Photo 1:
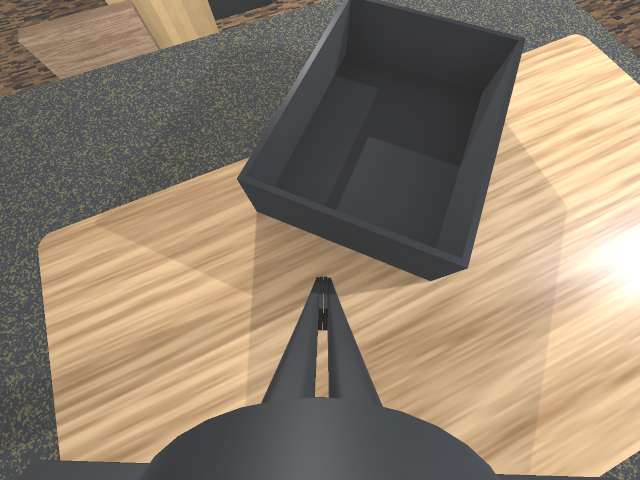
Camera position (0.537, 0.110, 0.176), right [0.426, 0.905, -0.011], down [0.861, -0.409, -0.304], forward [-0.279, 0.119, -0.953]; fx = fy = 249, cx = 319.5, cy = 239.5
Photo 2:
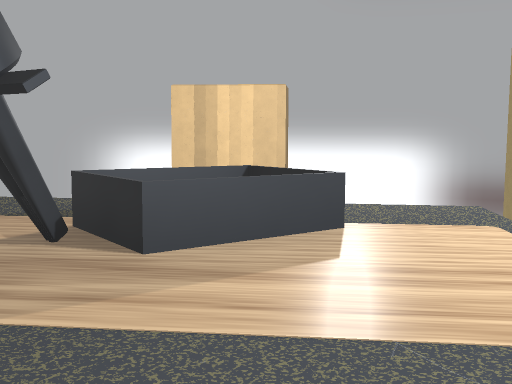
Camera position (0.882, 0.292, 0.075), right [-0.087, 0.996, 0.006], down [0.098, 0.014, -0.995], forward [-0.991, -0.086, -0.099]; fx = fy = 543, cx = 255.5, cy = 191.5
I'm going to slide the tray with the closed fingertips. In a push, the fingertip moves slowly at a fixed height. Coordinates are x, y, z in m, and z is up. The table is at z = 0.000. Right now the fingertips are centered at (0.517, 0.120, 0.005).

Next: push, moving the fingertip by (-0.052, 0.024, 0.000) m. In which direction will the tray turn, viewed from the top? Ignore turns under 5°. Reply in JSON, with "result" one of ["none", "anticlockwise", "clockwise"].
{"result": "clockwise"}

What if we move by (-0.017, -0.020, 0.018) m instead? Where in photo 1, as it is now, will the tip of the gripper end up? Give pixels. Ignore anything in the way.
(282, 269)

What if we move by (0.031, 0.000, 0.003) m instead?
(344, 328)

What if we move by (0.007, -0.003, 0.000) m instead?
(324, 297)

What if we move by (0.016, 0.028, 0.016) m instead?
(376, 286)
